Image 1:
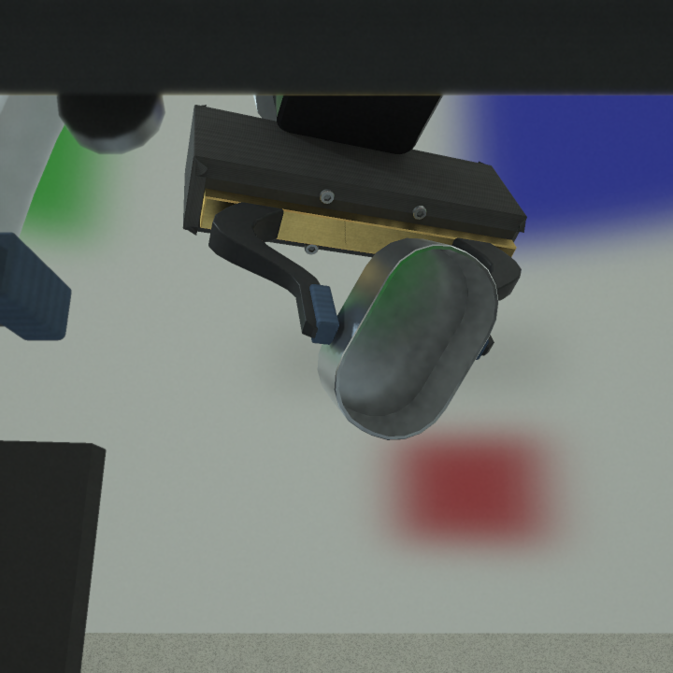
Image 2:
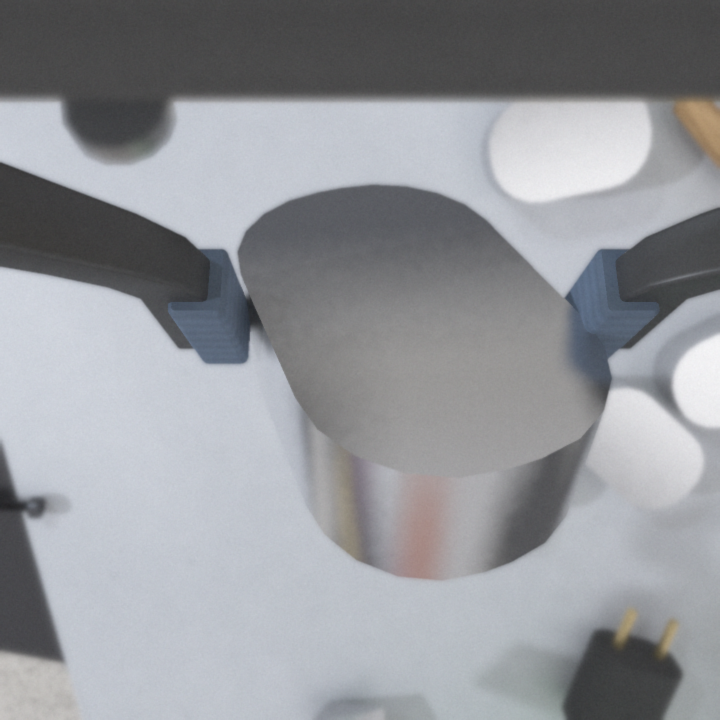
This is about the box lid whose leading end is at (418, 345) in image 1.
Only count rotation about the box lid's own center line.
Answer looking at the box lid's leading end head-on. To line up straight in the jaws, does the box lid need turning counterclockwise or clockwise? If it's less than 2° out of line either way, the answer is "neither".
Counterclockwise

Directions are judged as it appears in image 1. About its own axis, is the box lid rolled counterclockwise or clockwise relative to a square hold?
Clockwise

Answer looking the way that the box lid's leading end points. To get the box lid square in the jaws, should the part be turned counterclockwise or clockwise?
Clockwise
